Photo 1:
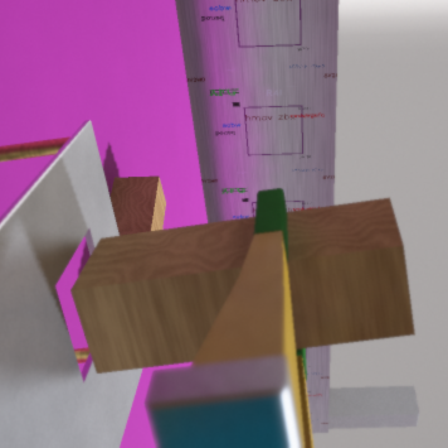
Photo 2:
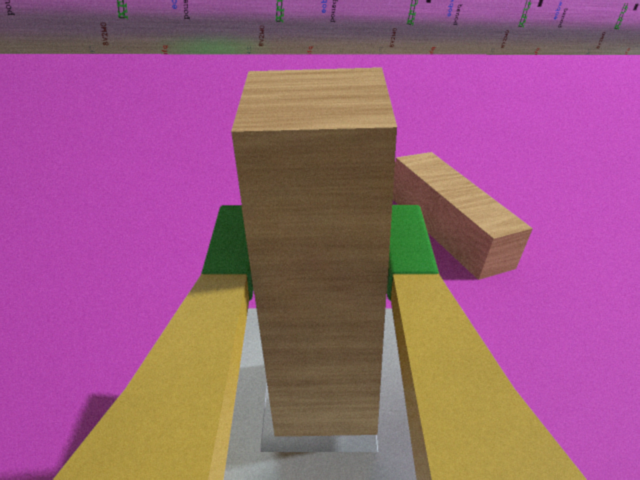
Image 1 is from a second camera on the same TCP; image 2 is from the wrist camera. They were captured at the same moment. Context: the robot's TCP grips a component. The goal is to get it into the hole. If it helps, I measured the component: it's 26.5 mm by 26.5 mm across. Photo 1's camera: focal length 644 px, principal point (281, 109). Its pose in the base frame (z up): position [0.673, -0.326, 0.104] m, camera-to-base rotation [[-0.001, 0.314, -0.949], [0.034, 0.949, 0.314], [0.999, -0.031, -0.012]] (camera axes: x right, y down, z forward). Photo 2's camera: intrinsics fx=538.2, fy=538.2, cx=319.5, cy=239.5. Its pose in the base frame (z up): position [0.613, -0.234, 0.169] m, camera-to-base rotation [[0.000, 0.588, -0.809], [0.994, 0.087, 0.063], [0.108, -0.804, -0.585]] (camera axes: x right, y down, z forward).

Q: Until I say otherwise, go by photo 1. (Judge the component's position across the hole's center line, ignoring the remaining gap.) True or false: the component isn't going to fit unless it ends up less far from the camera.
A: True

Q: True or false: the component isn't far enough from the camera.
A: False

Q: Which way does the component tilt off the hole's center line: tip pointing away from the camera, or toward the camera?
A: Away

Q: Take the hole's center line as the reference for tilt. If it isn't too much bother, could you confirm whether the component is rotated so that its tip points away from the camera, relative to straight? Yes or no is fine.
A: Yes

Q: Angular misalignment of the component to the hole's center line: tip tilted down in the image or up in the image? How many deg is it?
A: 0°

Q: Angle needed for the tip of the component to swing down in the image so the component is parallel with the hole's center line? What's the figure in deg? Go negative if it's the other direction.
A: 0
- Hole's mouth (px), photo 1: (86, 301)
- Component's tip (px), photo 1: (98, 302)
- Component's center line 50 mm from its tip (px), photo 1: (272, 279)
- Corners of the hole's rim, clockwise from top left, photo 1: (89, 227), (112, 313), (83, 383), (55, 286)
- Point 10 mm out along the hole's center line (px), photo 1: (121, 296)
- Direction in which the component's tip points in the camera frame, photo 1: [-0.99, 0.15, 0.08]
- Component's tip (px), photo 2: (325, 392)
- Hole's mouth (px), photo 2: (319, 402)
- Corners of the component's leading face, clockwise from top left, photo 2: (280, 356), (369, 354), (377, 434), (274, 436)
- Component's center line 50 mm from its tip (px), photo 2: (320, 252)
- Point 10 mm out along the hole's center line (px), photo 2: (319, 378)
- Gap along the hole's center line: 0.003 m
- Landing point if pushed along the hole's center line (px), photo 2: (325, 399)
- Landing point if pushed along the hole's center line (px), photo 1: (89, 304)
